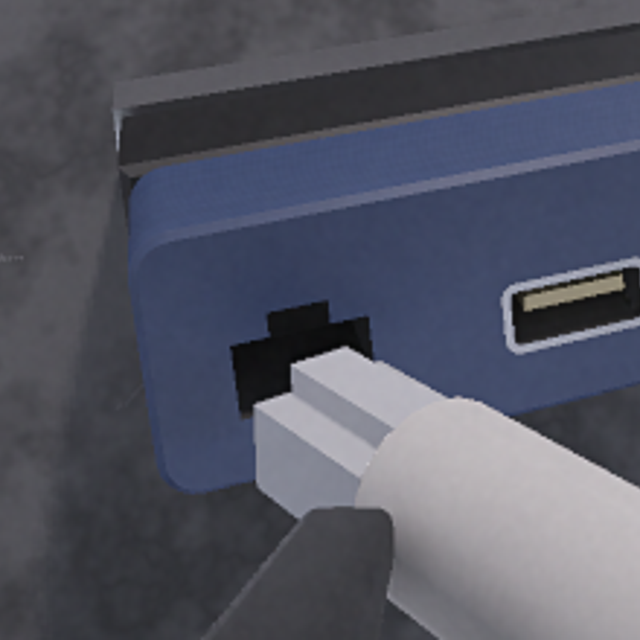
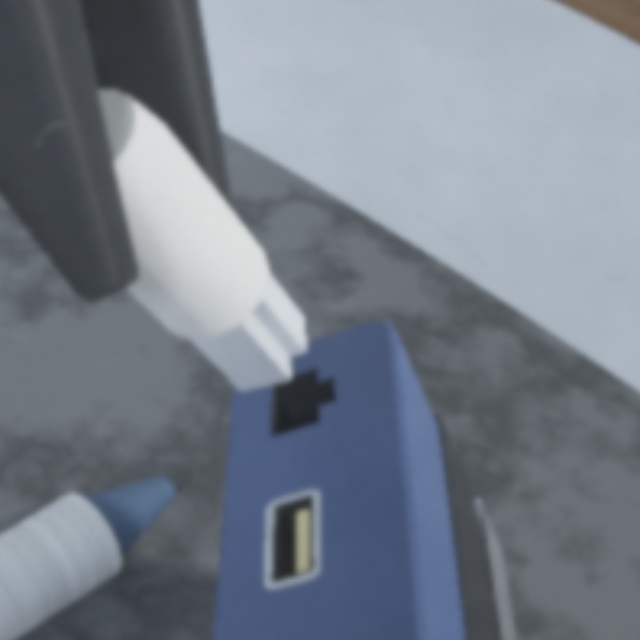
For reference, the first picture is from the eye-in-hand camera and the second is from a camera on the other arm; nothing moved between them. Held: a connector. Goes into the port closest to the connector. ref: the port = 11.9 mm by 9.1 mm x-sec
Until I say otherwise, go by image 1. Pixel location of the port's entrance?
[305, 367]
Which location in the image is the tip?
[319, 420]
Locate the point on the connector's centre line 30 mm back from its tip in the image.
[570, 585]
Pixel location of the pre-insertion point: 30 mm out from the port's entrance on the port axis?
[359, 566]
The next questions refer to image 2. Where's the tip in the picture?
[264, 345]
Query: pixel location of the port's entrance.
[294, 401]
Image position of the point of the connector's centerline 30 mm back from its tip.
[151, 218]
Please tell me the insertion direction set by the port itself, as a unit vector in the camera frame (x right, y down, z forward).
[0.42, 0.66, 0.62]
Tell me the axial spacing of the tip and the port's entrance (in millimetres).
9.7 mm
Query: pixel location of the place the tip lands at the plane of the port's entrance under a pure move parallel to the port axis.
[294, 401]
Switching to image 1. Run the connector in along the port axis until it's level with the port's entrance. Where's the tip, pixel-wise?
[305, 368]
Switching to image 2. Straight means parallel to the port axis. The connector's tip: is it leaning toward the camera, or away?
away
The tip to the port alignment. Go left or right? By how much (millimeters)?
Right, 0.1 mm
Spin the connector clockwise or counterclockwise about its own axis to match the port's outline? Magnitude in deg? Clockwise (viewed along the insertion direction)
Counterclockwise, 5.8 deg
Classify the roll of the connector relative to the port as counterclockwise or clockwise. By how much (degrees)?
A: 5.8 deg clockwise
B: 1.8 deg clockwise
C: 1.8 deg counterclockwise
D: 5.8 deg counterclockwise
A
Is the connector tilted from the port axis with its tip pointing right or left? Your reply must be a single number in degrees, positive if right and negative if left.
+7.6
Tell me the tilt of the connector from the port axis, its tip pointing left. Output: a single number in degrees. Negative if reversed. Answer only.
-7.6
